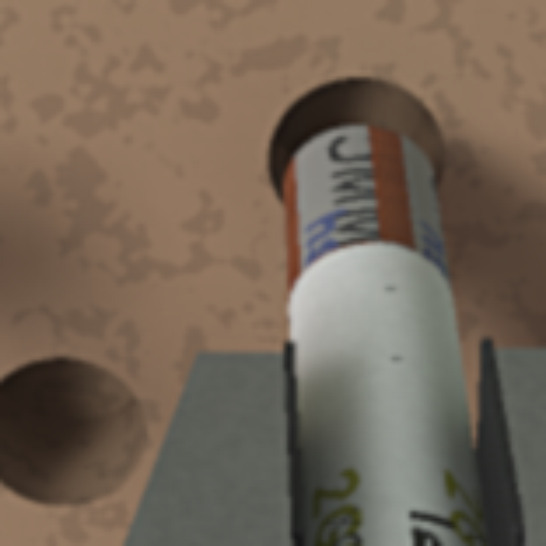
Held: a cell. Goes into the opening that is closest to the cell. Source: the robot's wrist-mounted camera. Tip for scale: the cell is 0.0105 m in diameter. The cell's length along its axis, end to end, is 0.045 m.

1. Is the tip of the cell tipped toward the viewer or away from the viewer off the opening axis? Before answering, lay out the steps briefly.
Tip at (358, 184)
30 mm back along its center line: (389, 500)
If it were straight, that would be at (406, 416)
The difference has a component of 86.1 px away from the viewer
At about 15.41 px/mm, that's 86.1 / 15.41 = 5.6 mm
Its tail end leans asin(5.6 / 30) = 11° that way, so its tip points toward the viewer
Answer: toward
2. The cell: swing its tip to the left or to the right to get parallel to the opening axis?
left
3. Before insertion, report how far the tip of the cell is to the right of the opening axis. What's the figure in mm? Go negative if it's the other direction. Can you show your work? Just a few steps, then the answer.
Tip at (358, 184), opening at (356, 159)
Gap along the axis ≈ 3.3 mm
Pushed straight in, it lands at (354, 164)
Its miss has a component of 2.7 px to the left
Scale that way ≈ 14.12 px/mm
Offset = 2.7 / 14.12 = 0.2 mm
Answer: -0.2
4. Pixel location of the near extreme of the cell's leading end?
(346, 126)
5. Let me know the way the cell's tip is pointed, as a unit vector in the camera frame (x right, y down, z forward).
[0.03, -0.48, 0.88]
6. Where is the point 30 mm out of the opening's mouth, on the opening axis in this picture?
(401, 379)
